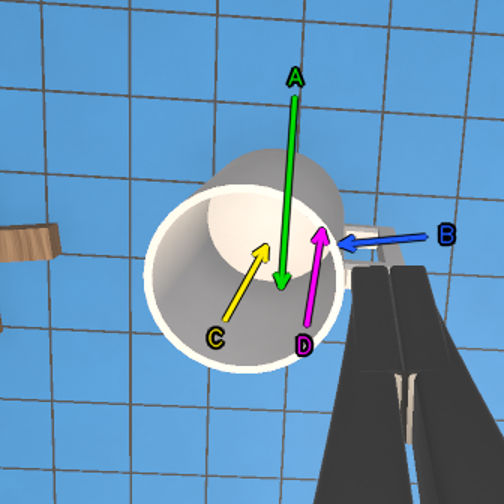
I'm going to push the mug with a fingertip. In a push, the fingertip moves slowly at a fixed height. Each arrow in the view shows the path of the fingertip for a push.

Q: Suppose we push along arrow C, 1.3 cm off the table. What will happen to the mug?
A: It slides along with almost no turn.
